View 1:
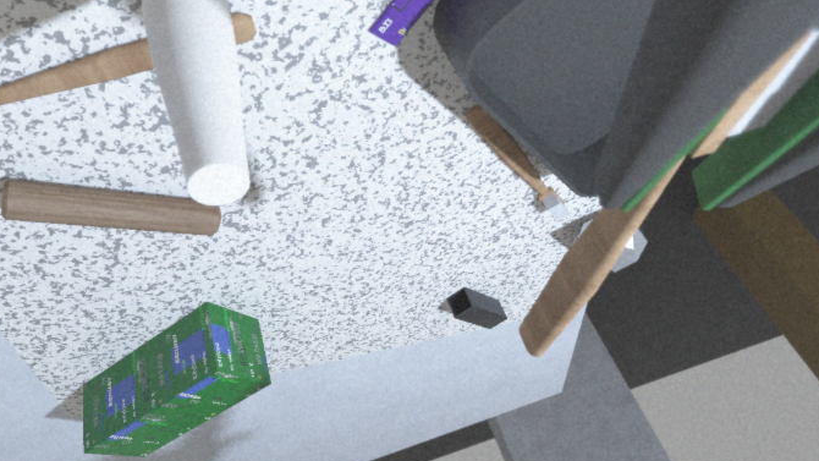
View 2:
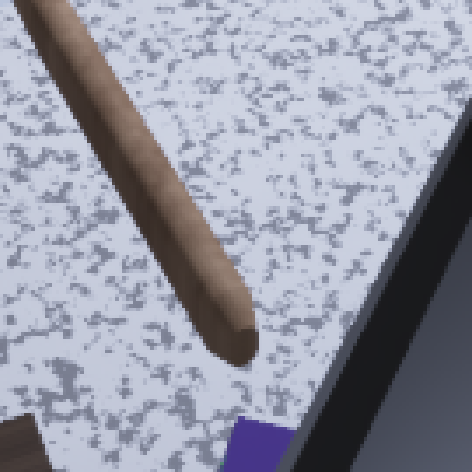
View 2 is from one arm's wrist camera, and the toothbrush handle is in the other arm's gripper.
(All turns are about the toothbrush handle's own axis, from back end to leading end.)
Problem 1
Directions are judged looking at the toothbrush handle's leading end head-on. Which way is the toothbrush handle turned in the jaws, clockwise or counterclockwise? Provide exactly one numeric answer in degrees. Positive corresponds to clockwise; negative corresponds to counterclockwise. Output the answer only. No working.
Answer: 16

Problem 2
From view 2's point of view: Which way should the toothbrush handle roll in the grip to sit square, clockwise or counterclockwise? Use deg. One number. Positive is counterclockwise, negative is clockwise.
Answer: 16
